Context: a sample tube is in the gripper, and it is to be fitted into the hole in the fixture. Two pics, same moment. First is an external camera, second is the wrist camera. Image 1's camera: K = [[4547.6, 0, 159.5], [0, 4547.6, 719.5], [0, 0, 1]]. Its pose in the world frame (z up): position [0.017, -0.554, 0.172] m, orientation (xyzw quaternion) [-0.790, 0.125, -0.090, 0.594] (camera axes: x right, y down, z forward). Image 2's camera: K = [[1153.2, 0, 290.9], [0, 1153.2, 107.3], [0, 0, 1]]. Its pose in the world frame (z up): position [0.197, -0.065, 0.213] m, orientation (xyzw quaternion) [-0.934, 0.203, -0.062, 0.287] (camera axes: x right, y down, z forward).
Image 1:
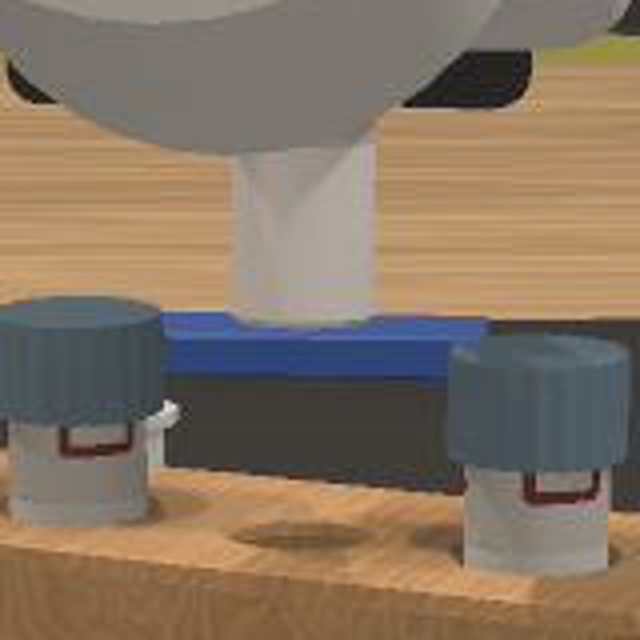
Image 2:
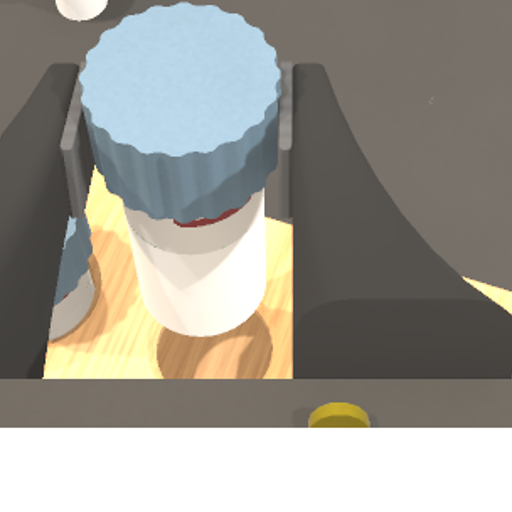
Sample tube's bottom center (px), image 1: (301, 321)
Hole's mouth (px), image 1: (301, 529)
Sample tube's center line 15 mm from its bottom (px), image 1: (302, 208)
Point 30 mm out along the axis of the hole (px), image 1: (302, 311)
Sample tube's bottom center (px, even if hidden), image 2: (203, 282)
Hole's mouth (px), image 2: (214, 344)
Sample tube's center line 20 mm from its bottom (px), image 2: (195, 209)
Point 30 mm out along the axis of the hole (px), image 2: (203, 267)
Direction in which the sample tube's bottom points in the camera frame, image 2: [0.00, 0.62, 0.78]
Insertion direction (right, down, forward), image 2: [0.00, 0.56, 0.83]
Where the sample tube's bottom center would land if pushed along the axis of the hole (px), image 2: (214, 356)
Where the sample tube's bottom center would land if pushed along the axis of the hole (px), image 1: (301, 532)
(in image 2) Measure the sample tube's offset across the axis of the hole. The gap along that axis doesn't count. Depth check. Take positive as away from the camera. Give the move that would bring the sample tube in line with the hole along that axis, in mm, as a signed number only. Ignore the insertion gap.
+2.0
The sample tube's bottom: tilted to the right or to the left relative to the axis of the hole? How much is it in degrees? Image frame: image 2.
Left, 1°
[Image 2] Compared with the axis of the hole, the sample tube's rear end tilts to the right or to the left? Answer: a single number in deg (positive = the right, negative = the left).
+1
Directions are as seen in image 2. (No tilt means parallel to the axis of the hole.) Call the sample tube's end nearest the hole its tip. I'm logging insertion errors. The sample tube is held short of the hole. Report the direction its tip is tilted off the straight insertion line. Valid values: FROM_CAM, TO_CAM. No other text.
TO_CAM
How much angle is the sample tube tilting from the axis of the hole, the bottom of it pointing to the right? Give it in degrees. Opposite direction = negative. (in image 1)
-1
